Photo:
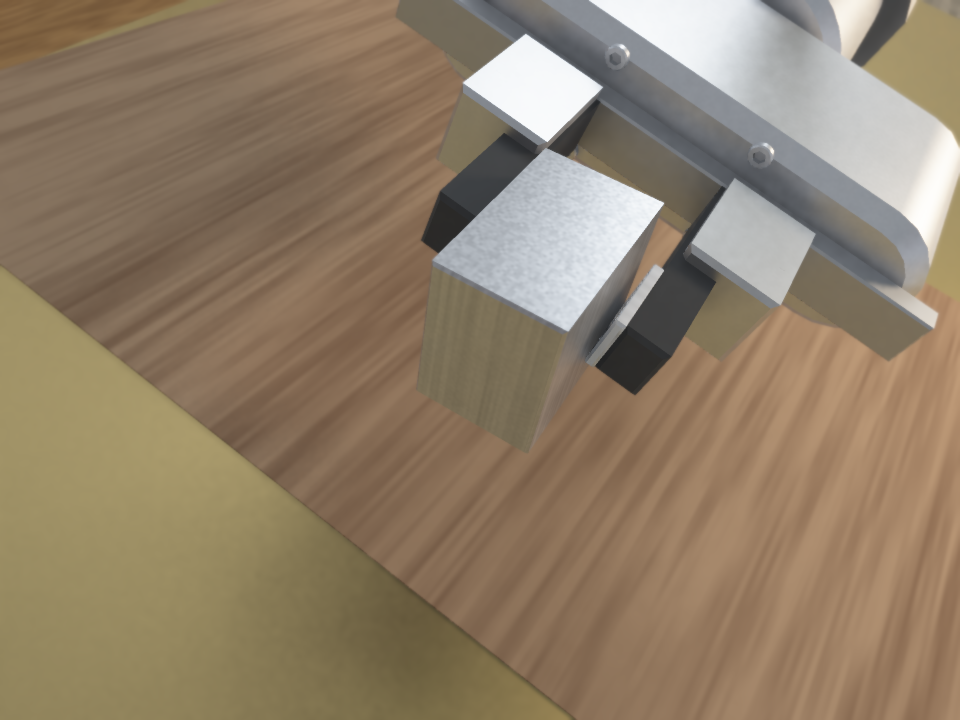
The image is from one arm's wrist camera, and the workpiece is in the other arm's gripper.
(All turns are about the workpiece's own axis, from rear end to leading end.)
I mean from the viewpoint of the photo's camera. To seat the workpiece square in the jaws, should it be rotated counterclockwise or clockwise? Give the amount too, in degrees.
Clockwise, 12°
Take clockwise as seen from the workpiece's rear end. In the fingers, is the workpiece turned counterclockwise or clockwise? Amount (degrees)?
Clockwise, 12°
